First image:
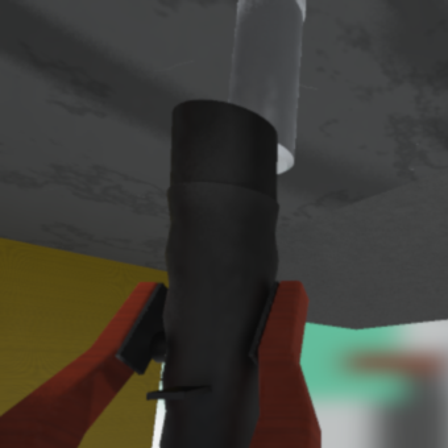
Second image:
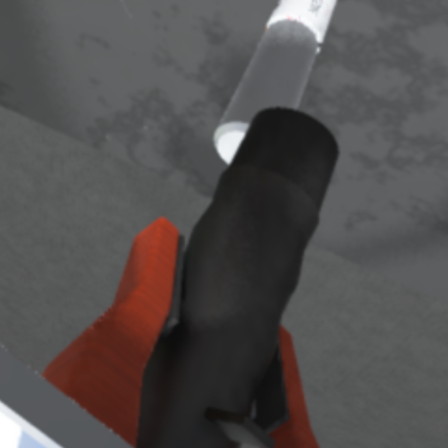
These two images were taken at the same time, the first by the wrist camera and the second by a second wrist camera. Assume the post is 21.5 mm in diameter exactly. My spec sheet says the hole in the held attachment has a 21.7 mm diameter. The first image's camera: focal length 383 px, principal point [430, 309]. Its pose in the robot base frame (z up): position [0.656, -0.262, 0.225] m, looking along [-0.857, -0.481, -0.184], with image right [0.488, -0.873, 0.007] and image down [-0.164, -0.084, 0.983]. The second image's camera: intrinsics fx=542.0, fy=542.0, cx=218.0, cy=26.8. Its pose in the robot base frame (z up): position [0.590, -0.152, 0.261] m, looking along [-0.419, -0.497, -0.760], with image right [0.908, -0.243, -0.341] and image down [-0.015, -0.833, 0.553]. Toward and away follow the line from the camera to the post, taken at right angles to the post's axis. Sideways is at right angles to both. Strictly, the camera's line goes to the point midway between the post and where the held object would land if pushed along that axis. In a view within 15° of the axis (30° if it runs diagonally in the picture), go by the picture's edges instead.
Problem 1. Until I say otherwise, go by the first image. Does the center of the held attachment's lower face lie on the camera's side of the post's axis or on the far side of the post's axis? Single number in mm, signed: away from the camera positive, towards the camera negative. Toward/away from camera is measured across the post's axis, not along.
-18

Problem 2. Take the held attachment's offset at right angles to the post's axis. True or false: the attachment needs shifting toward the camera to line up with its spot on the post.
False

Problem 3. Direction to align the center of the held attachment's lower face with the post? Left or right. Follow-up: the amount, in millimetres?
9 mm right

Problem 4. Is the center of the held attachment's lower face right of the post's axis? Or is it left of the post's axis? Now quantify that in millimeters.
9 mm left

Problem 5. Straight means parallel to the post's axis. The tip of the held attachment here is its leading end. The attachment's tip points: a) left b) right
a

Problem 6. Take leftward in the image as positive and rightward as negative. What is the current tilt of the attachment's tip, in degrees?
4°

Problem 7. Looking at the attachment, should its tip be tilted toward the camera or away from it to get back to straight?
away

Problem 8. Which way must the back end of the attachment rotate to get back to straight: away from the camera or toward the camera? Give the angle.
Toward the camera, 6°
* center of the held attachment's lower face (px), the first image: [227, 126]
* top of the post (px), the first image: [259, 160]
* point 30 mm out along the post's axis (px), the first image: [252, 246]
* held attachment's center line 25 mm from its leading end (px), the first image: [226, 214]
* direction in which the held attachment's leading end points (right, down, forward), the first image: [-0.02, -1.00, 0.06]
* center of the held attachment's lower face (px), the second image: [294, 139]
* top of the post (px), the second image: [244, 152]
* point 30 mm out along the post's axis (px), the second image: [210, 234]
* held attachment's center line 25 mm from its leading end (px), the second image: [262, 213]
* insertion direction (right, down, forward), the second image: [0.34, -0.55, 0.76]
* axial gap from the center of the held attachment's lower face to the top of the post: 2 mm
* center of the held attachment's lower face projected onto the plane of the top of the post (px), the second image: [295, 133]
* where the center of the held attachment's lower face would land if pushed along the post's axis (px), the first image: [228, 119]

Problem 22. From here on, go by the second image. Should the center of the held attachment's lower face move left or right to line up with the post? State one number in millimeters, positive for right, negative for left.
-12

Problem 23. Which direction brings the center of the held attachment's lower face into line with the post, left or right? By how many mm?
12 mm left
